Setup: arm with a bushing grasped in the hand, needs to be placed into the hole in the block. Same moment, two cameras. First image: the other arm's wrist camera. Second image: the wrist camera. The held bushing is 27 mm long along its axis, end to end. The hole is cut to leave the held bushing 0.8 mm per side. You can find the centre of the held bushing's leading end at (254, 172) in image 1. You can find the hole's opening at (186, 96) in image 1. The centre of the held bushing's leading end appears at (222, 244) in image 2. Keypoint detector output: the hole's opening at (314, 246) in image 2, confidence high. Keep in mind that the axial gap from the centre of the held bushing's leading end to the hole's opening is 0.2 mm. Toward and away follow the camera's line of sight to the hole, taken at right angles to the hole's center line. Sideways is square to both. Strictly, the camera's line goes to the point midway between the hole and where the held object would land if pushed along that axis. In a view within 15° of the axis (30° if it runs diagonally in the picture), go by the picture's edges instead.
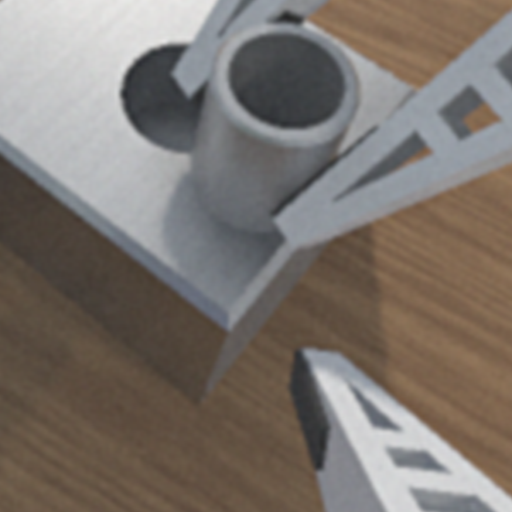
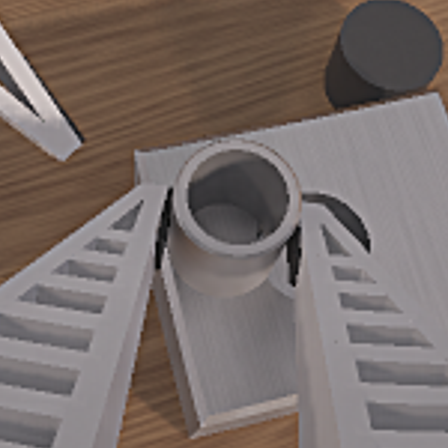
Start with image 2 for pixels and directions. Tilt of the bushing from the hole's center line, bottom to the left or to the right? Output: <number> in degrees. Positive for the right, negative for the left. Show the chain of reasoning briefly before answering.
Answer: Bottom at (222, 244)
20 mm back along its center line: (234, 209)
If it were straight, that would be at (234, 209)
The difference has a component of 0.0 px to the left
At about 6.0 px/mm, that's 0.0 / 6.0 = 0.0 mm
Its back end leans asin(0.0 / 20) = 0° that way
Answer: 0
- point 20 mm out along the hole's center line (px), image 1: (201, 24)
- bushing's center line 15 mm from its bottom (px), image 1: (271, 123)
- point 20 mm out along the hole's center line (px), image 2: (336, 212)
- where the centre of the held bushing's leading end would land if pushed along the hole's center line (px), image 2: (222, 244)
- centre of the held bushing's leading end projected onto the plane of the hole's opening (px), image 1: (254, 172)
